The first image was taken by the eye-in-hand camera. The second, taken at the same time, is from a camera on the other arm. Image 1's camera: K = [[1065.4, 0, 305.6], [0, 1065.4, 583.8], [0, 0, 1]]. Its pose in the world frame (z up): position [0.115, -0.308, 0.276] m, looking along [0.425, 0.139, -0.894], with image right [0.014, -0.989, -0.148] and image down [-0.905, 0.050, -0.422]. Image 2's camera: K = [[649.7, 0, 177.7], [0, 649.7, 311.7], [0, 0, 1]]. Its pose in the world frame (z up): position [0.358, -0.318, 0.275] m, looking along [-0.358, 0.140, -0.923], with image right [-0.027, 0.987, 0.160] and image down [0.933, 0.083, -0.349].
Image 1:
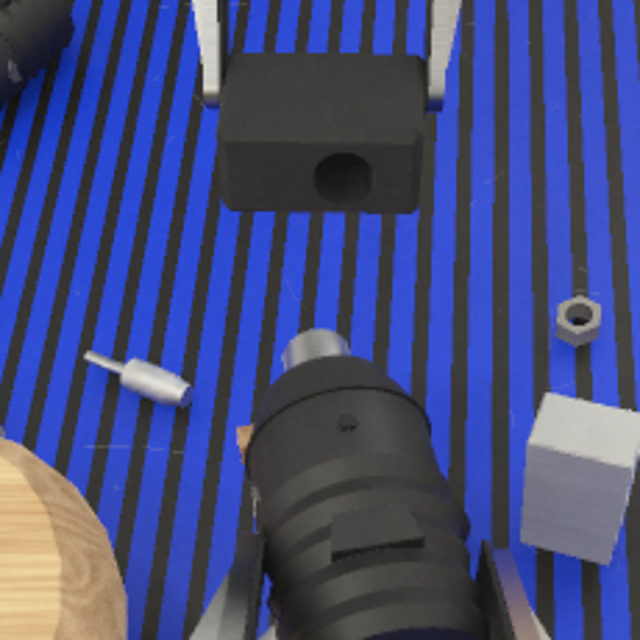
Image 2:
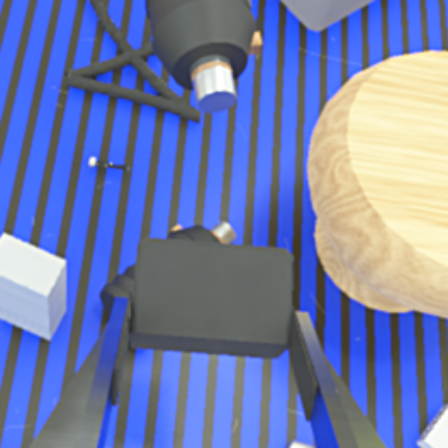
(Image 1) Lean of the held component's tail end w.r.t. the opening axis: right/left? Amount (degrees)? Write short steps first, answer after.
Tip at (314, 351)
50 mm back along its center line: (371, 589)
If it were straight, that would be at (297, 591)
The difference has a component of 74.2 px right
At about 6.48 px/mm, that's 74.2 / 6.48 = 11.5 mm
Its tail end leans asin(11.5 / 50) = 13° that way, so its tip points left
Final answer: Right, 13°
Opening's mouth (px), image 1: (343, 179)
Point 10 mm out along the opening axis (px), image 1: (341, 212)
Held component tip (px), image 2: (216, 102)
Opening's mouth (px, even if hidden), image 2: (195, 251)
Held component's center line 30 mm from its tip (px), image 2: (199, 16)
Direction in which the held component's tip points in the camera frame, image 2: [0.16, 0.95, -0.26]
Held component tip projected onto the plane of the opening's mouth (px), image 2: (207, 253)
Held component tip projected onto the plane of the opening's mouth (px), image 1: (327, 180)
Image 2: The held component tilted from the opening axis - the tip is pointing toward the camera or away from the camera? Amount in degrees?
0°
